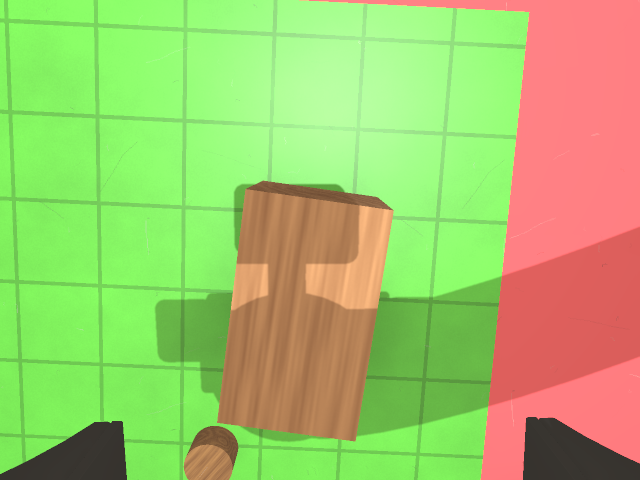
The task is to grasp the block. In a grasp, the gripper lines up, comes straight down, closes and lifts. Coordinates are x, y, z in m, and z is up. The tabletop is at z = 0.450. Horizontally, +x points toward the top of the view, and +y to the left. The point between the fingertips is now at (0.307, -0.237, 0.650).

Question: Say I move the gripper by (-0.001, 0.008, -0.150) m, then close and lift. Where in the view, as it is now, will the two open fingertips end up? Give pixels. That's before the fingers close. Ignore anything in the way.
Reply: (220, 284) and (389, 283)

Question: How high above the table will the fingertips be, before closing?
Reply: 0.050 m

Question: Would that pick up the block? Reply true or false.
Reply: true
